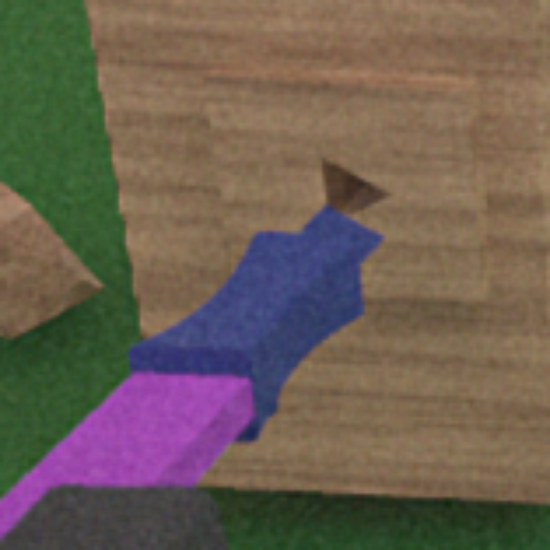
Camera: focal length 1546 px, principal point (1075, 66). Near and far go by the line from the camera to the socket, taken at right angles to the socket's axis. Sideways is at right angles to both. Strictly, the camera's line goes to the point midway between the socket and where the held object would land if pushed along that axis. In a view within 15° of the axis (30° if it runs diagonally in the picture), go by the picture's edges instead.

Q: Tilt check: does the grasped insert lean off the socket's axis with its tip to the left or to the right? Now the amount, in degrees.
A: Right, 2°
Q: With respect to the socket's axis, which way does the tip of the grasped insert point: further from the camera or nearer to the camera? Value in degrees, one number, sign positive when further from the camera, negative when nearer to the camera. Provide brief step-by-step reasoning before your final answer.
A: Tip at (348, 234)
30 mm back along its center line: (152, 438)
If it were straight, that would be at (155, 459)
The difference has a component of 16.0 px nearer to the camera
At about 12.72 px/mm, that's 16.0 / 12.72 = 1.3 mm
Its tail end leans asin(1.3 / 30) = 2° that way, so its tip points further from the camera
=> +2
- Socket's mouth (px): (347, 192)
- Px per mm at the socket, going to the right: 12.4
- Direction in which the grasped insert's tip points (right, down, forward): [-0.03, -0.33, 0.94]
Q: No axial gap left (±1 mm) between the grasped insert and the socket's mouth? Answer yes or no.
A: No
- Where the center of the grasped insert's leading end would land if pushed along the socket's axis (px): (371, 206)
